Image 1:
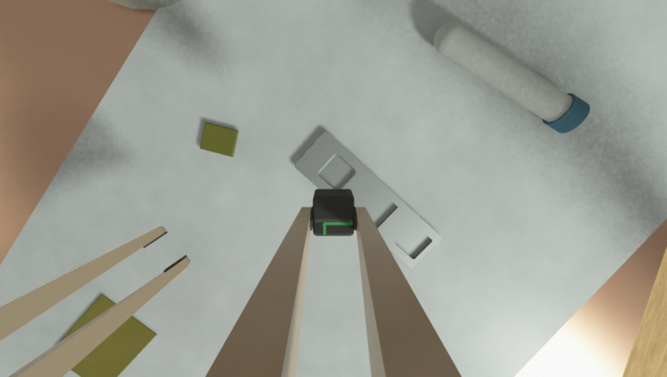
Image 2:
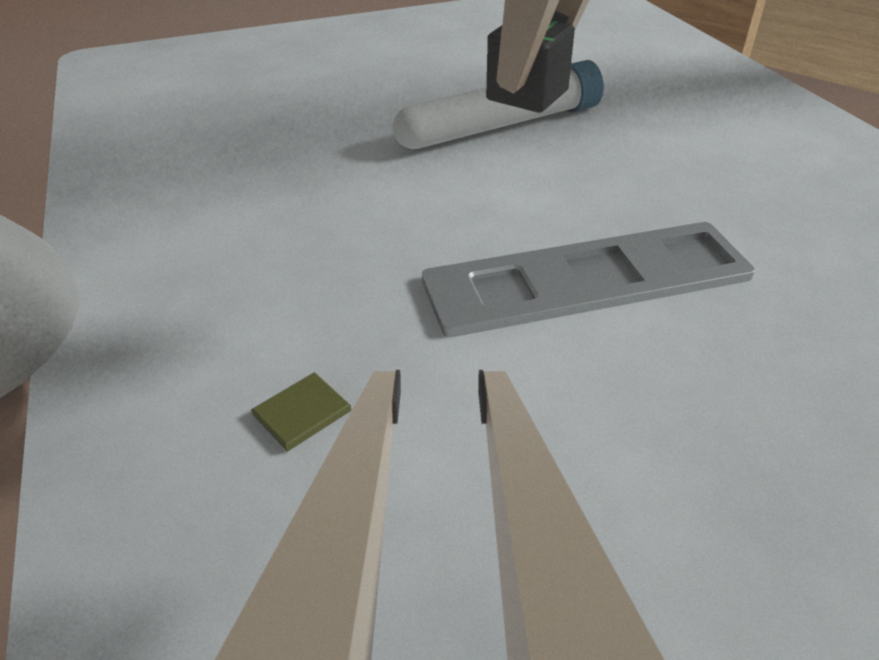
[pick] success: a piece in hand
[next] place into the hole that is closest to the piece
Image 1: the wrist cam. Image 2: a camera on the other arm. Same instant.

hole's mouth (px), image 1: x=337, y=172
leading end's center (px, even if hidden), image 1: x=333, y=206
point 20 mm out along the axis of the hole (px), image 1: x=338, y=176
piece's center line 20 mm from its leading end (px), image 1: x=333, y=216
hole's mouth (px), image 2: x=502, y=285
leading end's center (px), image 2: x=527, y=95
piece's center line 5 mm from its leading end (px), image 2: x=528, y=79
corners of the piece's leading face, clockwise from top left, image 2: x=486, y=99, x=515, y=78, x=567, y=90, x=540, y=113
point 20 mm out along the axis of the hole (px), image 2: x=505, y=244
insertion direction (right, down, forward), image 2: [0.01, 0.74, 0.67]
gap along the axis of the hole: 83.7 mm
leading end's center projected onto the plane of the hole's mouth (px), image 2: x=511, y=298
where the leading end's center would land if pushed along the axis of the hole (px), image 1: x=330, y=181
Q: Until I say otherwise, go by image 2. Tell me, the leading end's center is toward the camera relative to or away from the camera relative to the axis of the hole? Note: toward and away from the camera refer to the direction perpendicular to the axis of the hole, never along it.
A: toward
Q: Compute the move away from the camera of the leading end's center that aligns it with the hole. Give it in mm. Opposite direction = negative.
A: 7.9
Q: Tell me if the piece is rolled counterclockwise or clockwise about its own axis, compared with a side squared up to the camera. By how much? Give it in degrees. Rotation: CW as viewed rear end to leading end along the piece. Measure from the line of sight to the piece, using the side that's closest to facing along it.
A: clockwise, 26 degrees
